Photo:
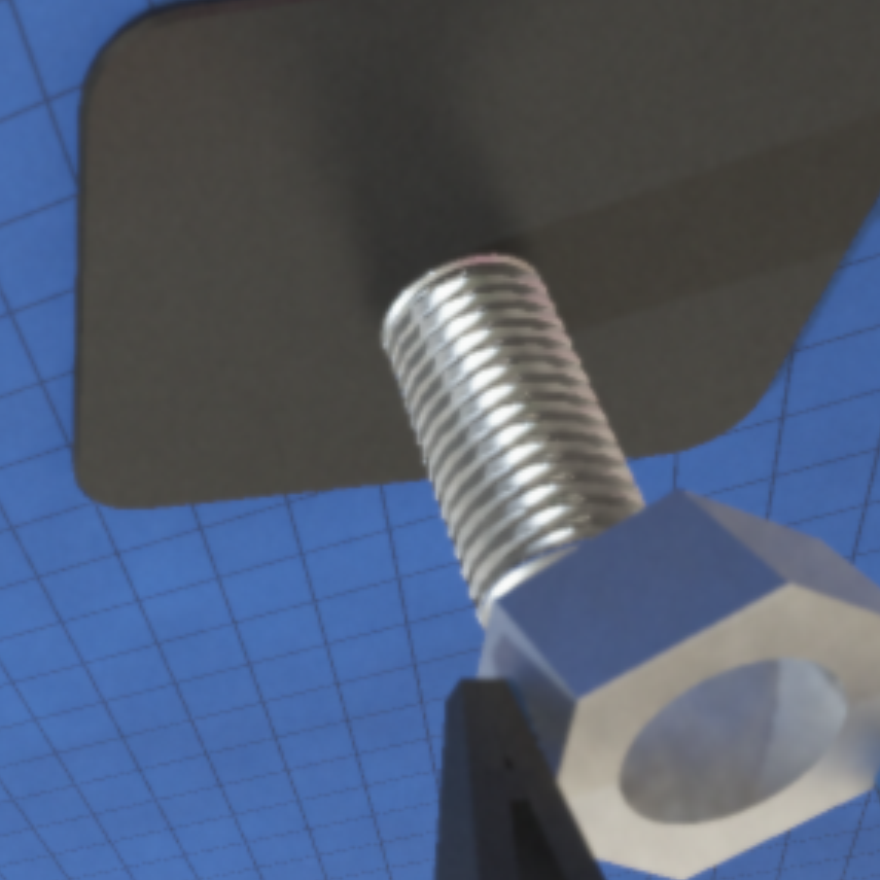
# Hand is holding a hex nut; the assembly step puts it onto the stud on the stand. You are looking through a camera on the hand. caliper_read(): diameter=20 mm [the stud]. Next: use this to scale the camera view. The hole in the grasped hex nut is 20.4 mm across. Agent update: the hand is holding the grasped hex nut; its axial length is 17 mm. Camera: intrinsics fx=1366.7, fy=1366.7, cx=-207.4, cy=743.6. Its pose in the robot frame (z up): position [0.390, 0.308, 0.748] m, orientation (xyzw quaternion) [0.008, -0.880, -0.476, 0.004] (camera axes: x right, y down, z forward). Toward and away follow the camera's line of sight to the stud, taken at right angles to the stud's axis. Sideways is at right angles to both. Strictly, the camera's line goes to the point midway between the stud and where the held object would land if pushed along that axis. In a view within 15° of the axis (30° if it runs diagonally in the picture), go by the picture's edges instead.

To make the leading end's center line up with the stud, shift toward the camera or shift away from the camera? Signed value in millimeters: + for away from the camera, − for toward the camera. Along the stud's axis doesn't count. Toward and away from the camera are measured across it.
+4.2
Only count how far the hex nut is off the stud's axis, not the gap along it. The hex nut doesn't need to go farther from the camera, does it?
Yes, it does.
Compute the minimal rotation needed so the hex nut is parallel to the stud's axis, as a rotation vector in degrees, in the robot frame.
[-17, 4, 0]
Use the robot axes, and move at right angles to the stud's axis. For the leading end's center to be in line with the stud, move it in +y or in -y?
+y
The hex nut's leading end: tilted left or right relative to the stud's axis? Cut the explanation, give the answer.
left
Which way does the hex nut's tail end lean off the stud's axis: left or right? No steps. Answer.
right
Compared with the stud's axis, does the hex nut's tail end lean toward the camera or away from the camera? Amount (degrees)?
toward, 11 deg
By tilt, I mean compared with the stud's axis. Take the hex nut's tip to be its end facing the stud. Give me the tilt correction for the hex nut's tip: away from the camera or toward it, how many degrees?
Toward the camera, 11°
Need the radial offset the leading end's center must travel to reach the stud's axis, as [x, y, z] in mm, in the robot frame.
[0.2, 5.4, 0.0]
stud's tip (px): [575, 601]
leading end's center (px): [632, 641]
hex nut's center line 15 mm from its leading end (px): [718, 732]
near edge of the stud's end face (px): [557, 558]
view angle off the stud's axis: 57 deg
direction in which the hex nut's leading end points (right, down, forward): [-0.07, -0.64, 0.77]
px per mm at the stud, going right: 10.4
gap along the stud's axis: 9.7 mm
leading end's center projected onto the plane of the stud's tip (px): [602, 569]
